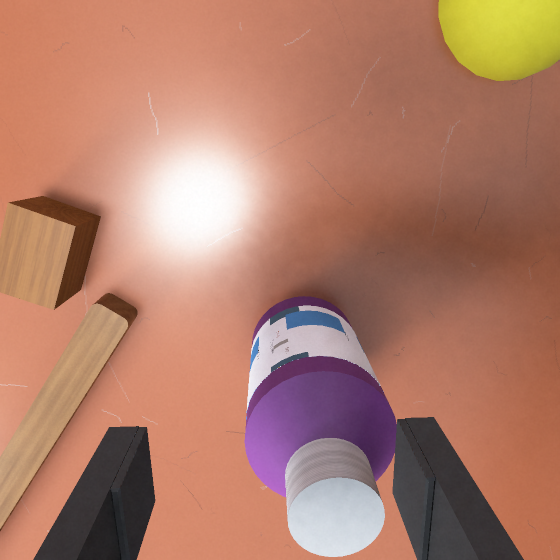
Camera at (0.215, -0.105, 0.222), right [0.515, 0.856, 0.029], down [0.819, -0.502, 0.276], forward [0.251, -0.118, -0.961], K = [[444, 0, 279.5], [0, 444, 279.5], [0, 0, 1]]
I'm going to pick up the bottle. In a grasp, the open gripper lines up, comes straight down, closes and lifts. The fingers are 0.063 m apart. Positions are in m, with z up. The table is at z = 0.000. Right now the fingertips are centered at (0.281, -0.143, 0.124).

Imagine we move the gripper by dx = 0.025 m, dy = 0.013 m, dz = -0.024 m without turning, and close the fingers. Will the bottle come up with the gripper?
Yes.

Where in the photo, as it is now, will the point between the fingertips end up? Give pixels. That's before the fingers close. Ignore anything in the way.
(348, 448)

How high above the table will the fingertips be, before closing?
0.100 m
